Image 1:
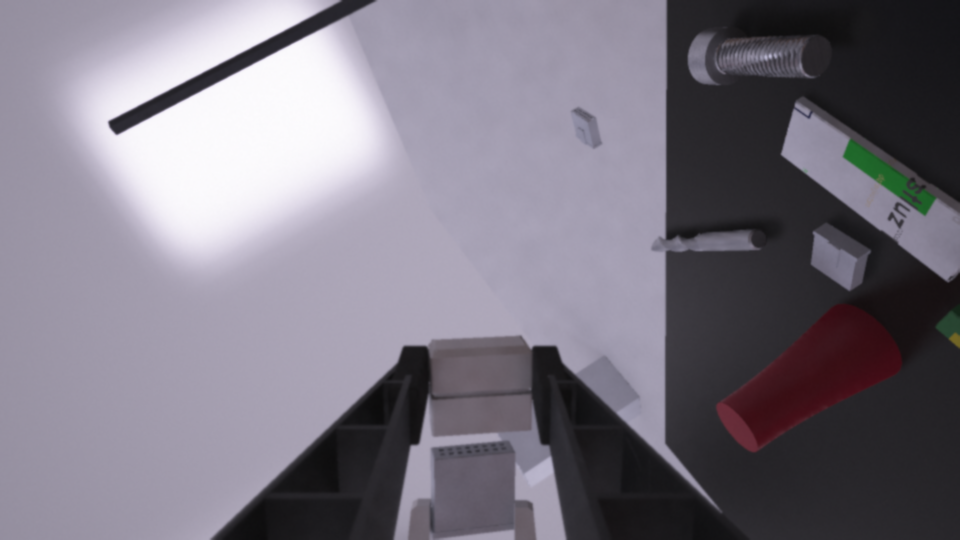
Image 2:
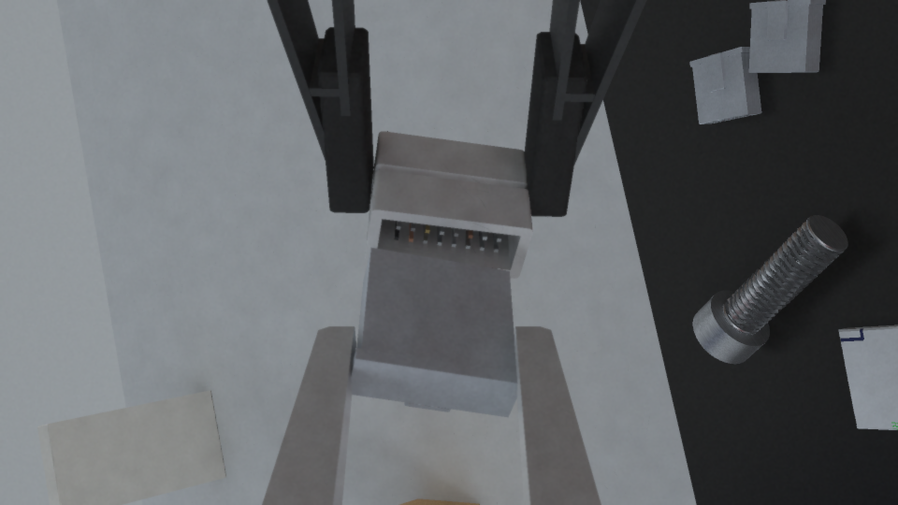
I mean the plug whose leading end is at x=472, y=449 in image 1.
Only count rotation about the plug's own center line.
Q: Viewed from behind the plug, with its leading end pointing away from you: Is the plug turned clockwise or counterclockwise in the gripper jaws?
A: clockwise
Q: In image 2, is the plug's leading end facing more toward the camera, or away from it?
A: away
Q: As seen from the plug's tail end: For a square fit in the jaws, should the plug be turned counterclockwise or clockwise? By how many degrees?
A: counterclockwise, 13°
